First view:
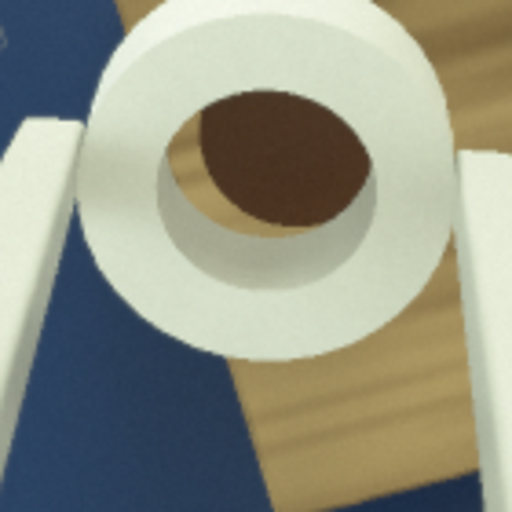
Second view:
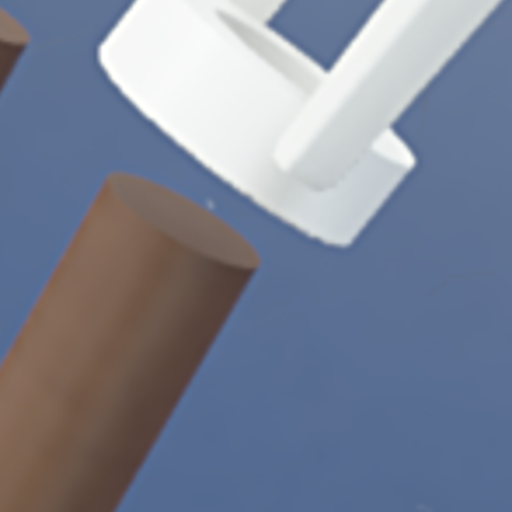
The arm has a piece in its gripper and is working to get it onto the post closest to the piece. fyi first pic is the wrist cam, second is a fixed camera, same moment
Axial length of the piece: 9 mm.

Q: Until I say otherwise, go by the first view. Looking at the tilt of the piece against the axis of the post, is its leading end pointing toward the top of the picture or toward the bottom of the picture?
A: up
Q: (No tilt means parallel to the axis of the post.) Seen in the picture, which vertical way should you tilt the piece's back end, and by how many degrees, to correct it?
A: Up, 9°
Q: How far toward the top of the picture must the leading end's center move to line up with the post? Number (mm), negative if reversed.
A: -1.2
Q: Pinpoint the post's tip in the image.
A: [296, 133]
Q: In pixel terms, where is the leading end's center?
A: [270, 142]
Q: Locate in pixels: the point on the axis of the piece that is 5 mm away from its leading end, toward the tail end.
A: [268, 168]
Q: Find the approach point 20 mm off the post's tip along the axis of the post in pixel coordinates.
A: [294, 198]
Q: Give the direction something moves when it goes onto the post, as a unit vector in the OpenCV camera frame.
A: [0.01, -0.24, 0.97]
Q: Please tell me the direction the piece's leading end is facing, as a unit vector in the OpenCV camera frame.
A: [0.02, -0.39, 0.92]
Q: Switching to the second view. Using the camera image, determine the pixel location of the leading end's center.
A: [222, 147]
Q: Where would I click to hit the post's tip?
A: [183, 219]
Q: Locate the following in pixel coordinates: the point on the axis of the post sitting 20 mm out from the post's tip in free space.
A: [291, 32]
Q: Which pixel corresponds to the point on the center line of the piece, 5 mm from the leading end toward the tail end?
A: [256, 103]
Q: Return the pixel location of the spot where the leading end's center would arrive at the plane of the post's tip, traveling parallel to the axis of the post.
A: [178, 223]
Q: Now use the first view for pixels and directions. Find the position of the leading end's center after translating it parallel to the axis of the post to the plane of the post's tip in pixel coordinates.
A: [272, 118]
